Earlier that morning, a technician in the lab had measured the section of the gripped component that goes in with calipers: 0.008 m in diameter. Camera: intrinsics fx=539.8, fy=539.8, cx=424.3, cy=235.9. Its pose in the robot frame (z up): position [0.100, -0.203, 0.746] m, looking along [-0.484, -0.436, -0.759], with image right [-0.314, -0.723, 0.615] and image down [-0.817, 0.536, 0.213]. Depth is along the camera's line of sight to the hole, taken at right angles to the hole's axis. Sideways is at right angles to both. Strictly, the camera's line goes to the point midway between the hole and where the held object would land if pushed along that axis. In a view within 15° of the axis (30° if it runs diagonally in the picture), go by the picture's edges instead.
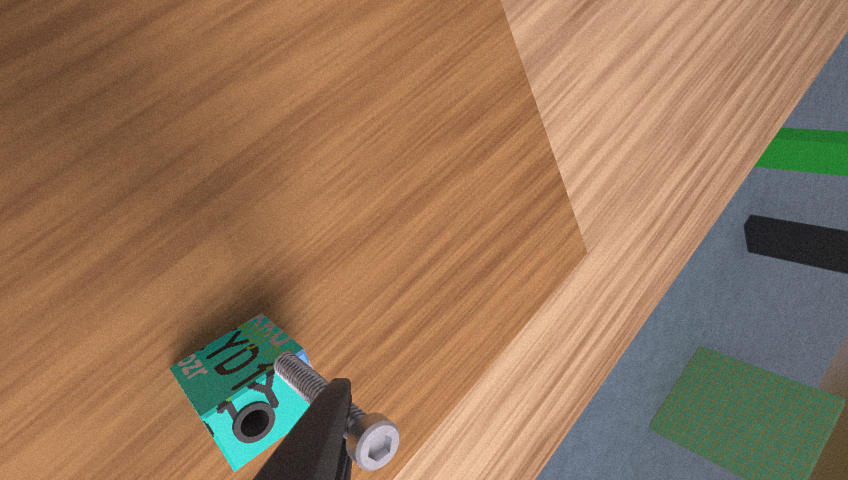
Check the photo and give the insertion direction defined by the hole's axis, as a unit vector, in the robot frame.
[0.00, 0.00, -1.00]
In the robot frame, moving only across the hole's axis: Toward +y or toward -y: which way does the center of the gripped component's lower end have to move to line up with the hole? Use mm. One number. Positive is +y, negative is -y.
16.9
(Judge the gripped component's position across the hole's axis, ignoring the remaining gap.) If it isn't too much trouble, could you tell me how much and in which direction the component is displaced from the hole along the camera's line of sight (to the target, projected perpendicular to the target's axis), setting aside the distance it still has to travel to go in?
10.6 mm toward the camera
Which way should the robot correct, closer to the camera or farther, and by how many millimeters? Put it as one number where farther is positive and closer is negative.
+10.6 mm
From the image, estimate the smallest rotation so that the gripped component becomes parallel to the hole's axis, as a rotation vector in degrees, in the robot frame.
[0, -2, 0]
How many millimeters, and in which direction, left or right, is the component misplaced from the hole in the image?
18.2 mm, right
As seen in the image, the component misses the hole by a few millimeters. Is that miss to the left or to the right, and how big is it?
To the right, 18.2 mm
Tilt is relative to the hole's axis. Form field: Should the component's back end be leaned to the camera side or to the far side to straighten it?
The back end should be leaned 2.1° to the far side.
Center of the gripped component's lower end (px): (285, 363)
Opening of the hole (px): (255, 423)
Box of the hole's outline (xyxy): [240, 409, 269, 437]
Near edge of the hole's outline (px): (246, 414)
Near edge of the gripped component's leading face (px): (278, 355)
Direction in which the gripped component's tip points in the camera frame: [-0.61, -0.18, 0.77]
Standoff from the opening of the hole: 1.9 mm
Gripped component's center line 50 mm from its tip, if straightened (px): (371, 443)
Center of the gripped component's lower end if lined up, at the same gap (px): (257, 426)
